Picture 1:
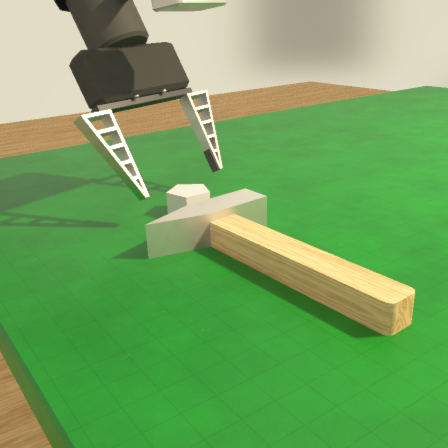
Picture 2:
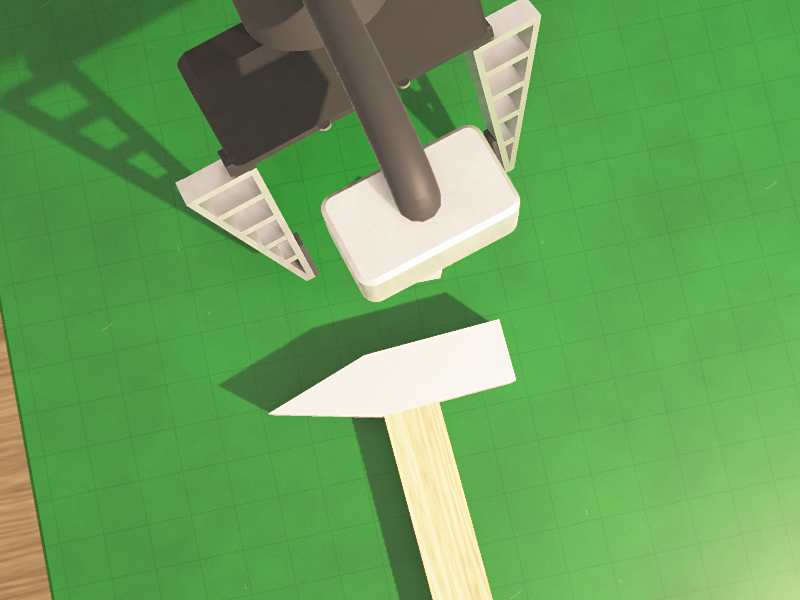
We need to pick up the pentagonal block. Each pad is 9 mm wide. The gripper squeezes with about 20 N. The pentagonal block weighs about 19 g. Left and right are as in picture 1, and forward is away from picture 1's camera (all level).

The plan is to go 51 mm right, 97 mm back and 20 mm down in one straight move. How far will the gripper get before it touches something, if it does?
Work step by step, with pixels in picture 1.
Path of the gripper's tip: [184, 183] to [244, 246]
Height above the table: 26 mm to 5 mm
After 46 mm, a finger hits the hammer at [170, 222].
Answer: About 46 mm
